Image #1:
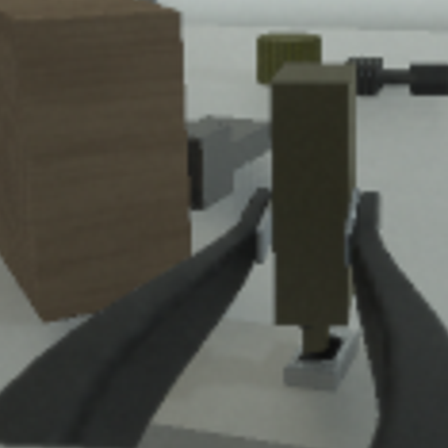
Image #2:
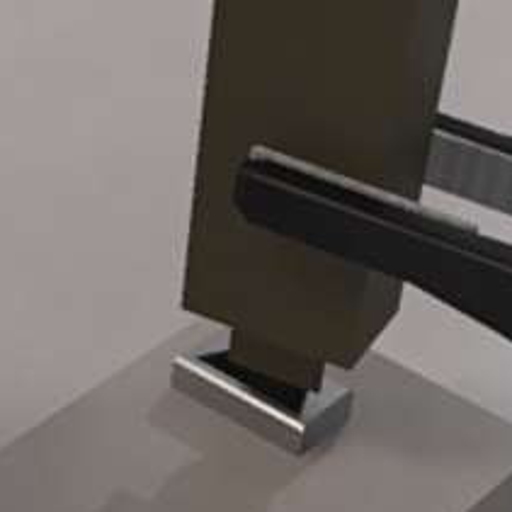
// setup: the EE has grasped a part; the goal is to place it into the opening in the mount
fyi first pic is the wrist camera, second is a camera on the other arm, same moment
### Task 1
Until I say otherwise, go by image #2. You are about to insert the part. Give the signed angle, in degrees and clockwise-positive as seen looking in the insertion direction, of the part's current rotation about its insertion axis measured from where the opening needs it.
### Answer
-11°

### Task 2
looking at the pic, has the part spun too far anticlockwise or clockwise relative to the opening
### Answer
anticlockwise

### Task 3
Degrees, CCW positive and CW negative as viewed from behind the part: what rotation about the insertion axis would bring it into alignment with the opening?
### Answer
-11°

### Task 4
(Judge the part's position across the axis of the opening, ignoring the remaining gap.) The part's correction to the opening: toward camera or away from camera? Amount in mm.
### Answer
Away from camera, 1.6 mm.

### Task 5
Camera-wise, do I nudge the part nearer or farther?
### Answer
farther

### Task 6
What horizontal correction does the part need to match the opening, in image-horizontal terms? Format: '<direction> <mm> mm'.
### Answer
left 1.6 mm

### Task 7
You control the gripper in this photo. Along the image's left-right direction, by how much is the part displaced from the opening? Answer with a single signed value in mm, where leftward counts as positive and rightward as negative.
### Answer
-1.6 mm
